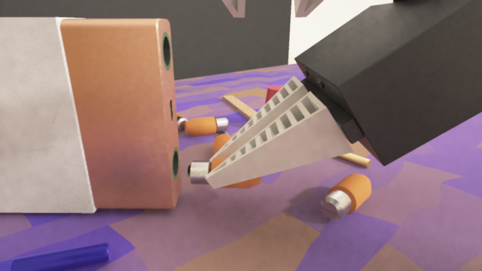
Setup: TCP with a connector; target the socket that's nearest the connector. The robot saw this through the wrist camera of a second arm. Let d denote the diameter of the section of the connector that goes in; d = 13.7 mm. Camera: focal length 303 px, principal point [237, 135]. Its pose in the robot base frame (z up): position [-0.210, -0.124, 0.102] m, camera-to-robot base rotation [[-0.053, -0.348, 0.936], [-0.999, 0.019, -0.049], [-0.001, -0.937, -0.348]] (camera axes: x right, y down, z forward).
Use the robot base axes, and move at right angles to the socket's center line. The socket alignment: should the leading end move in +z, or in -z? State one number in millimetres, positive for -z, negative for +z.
-5.9

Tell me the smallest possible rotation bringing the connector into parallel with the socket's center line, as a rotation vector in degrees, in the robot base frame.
[0, 0, 2]

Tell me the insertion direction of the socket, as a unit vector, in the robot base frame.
[0.06, 1.00, 0.00]

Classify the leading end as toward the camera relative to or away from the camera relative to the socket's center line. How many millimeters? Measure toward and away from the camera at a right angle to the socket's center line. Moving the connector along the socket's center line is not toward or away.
Hard to tell from this view: somewhere between 6.0 mm toward and 6.0 mm away. I'd look again from closer, or from another side.

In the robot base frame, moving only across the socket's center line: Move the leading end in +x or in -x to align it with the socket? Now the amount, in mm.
0.3 mm -x
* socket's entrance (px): [175, 163]
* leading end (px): [189, 172]
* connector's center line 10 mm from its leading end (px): [206, 172]
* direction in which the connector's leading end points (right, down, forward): [-1.00, -0.01, 0.05]

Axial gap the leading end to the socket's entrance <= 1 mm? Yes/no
no
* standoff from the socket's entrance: 7.4 mm
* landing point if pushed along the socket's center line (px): [176, 172]
